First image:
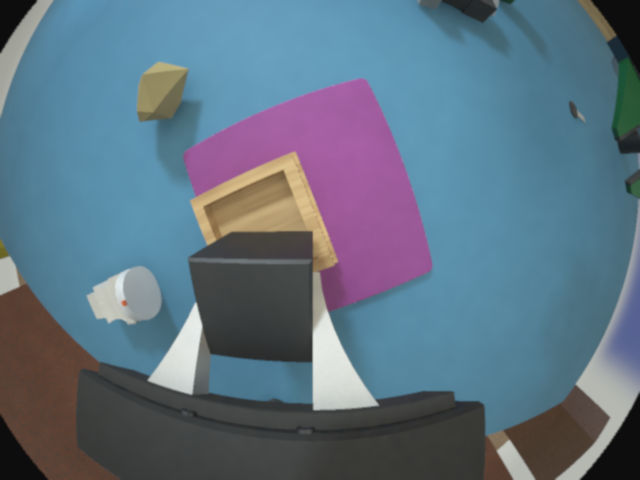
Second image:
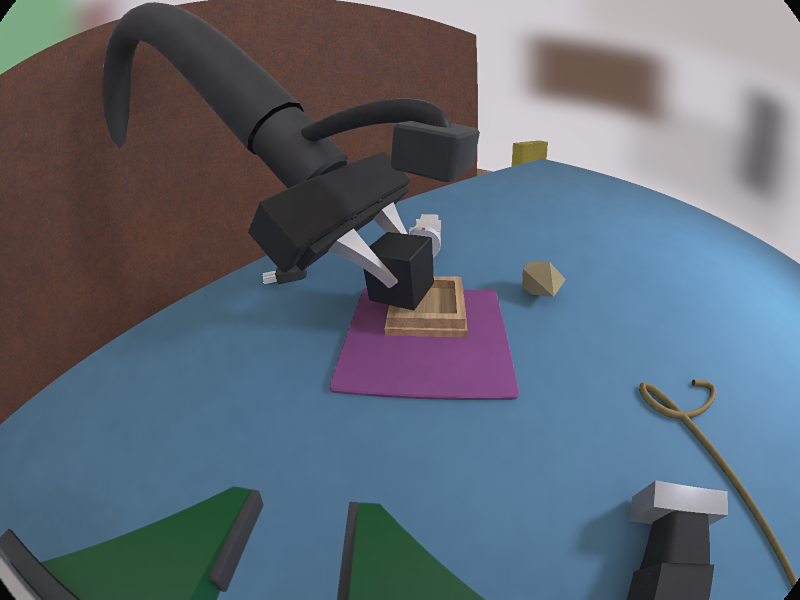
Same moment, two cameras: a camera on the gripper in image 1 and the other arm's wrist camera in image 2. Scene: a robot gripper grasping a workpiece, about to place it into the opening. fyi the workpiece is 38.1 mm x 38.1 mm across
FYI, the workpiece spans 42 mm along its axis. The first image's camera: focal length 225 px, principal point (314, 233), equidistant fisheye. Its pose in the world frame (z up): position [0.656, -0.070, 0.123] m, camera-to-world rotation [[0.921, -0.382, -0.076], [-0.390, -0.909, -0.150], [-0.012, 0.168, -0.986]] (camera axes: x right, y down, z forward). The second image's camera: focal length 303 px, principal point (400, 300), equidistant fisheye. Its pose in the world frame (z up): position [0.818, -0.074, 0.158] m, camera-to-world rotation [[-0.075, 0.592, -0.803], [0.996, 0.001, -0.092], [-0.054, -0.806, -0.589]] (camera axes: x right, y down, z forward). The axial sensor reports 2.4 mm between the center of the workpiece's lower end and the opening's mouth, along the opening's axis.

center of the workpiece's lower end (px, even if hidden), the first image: (273, 270)
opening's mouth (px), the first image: (257, 231)
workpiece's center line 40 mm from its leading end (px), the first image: (252, 315)
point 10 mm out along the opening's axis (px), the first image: (251, 235)
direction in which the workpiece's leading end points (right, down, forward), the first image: [0.00, -0.21, 0.98]
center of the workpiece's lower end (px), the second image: (402, 292)
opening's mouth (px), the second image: (427, 295)
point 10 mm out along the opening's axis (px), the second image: (427, 284)
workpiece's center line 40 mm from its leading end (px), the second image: (397, 246)
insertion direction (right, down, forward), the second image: [0.05, 0.81, 0.59]
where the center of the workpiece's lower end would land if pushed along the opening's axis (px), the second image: (402, 294)
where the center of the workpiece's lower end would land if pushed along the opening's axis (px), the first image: (274, 268)

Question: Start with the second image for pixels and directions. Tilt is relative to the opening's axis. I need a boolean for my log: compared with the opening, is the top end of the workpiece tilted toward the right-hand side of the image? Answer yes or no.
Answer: no

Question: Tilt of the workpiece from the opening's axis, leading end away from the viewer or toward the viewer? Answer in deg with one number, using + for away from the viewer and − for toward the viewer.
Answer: 0

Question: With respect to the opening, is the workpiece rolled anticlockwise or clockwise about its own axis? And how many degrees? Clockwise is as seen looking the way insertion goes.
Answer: clockwise, 21°

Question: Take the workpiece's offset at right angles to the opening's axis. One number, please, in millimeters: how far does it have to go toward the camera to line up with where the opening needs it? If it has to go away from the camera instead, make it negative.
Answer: +1.3 mm

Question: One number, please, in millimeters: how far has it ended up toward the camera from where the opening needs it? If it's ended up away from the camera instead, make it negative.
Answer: -1.3 mm
